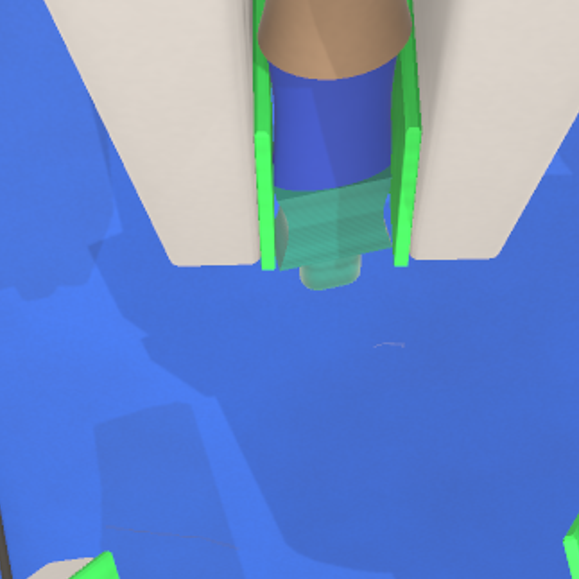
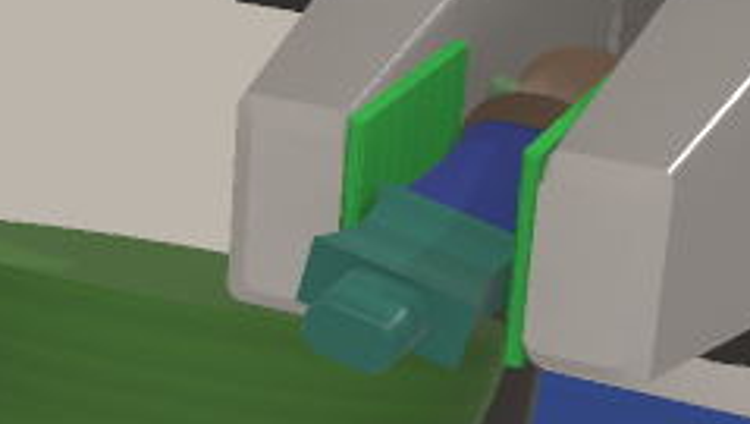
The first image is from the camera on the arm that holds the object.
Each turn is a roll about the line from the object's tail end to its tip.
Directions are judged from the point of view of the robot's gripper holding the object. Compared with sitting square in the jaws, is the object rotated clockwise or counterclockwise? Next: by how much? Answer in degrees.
12 degrees counterclockwise

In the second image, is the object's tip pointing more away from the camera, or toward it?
toward

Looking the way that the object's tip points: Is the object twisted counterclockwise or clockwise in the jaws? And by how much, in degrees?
12 degrees counterclockwise
